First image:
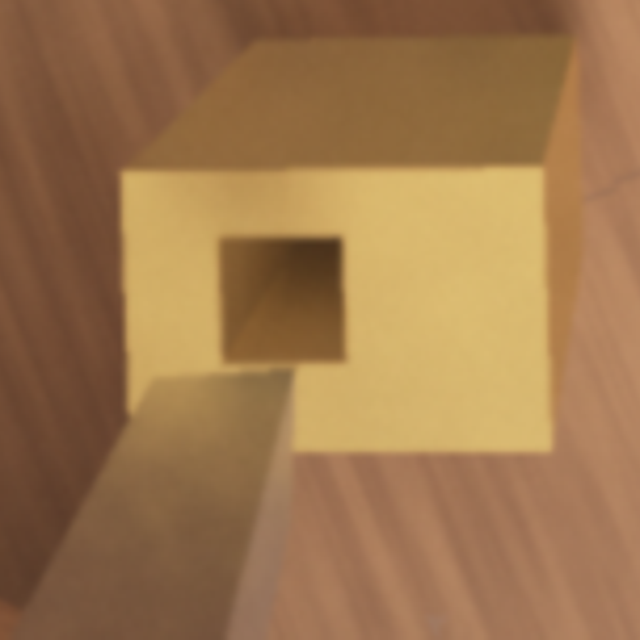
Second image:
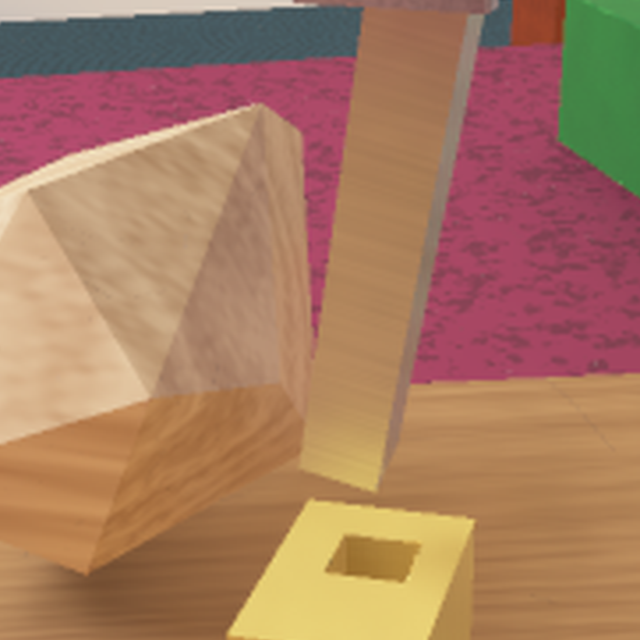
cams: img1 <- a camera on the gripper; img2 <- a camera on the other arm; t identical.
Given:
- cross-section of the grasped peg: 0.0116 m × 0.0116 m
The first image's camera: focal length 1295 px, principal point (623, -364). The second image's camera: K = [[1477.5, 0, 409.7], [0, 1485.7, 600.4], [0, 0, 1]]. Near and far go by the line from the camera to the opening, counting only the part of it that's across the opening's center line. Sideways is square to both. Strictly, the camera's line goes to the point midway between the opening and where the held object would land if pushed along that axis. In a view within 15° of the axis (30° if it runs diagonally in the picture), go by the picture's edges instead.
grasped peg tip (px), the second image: (349, 456)

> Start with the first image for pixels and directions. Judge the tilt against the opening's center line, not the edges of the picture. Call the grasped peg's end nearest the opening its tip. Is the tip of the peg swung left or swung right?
It's swung left.

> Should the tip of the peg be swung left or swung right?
It should be swung right.
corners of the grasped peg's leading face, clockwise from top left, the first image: (153, 377), (295, 367), (291, 519), (144, 531)
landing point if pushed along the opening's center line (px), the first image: (283, 338)
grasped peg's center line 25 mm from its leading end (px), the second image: (373, 314)

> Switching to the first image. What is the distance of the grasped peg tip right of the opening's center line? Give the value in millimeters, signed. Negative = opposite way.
2

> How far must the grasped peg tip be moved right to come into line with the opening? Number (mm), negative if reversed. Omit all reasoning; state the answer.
-2
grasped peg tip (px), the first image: (221, 447)
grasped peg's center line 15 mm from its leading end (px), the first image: (191, 534)
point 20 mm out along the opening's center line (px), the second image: (373, 436)
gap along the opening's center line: 16 mm

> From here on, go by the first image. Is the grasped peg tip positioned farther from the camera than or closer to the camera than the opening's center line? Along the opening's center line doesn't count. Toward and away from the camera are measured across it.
farther

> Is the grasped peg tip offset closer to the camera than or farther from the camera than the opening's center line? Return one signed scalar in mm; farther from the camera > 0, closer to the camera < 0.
3
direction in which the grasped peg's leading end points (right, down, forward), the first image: [-0.15, 0.20, 0.97]
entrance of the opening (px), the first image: (281, 300)
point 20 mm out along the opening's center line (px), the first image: (203, 431)
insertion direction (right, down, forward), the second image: [-0.01, 0.85, 0.53]
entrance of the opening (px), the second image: (374, 557)

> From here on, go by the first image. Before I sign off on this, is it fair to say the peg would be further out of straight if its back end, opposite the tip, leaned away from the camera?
No

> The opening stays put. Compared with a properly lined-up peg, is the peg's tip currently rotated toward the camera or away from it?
The tip is rotated 16° away from the camera.
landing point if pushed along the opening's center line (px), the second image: (350, 554)
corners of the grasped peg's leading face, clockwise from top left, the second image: (323, 421), (398, 444), (375, 492), (299, 468)
